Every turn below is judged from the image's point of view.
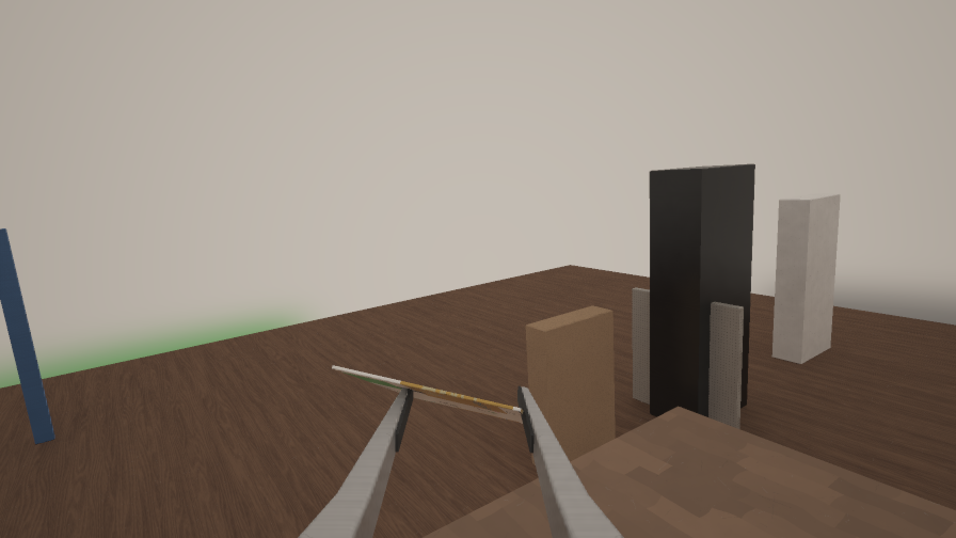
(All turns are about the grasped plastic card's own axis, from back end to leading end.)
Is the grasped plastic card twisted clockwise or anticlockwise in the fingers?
clockwise
